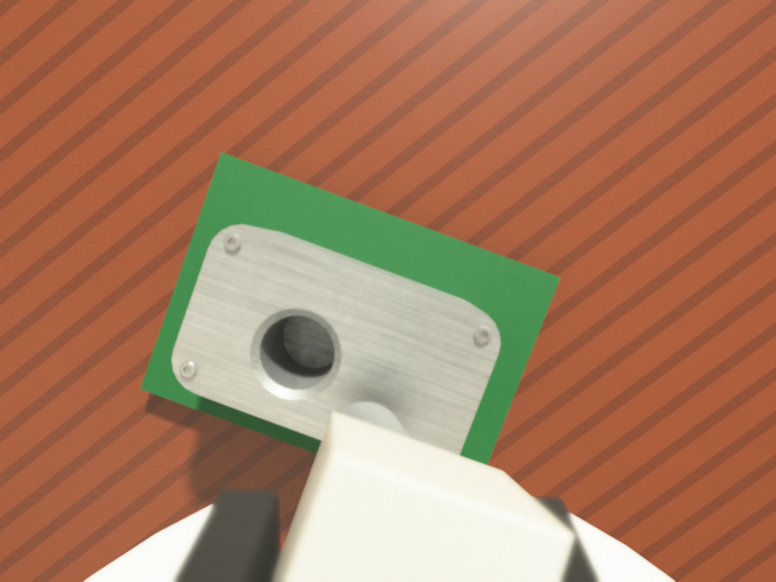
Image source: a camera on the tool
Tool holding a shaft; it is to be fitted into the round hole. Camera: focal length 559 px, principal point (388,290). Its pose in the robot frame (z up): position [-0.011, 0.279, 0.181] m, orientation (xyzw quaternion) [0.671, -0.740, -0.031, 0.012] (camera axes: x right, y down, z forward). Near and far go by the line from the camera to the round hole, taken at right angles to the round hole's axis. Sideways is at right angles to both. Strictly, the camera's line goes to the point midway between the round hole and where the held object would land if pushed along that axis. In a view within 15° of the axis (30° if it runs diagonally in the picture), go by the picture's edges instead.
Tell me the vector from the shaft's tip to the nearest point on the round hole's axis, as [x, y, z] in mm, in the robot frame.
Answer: [19.9, 16.4, 0.0]
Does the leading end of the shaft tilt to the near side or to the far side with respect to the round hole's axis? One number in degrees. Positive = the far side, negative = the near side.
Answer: 9
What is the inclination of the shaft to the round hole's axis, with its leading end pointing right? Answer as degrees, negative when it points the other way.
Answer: -3
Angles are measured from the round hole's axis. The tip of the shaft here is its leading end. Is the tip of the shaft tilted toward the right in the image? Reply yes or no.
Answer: no
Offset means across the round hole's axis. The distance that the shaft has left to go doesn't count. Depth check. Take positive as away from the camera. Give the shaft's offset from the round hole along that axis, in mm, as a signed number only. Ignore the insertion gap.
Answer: +7.8
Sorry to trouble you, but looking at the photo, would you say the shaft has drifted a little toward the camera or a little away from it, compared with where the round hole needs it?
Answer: away
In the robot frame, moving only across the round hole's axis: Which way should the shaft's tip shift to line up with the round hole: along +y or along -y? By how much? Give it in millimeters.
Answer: +y, 16.4 mm
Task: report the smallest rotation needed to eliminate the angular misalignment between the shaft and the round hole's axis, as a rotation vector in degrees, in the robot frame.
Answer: [-7, -6, 0]
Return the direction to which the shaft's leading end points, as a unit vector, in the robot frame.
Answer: [-0.10, 0.13, -0.99]
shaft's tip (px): (364,440)
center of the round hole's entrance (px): (295,354)
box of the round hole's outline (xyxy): [257, 316, 333, 392]
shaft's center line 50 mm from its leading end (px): (383,515)
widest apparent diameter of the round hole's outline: 76 px
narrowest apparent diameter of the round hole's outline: 75 px
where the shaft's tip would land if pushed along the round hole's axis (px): (367,425)
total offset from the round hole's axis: 25.8 mm
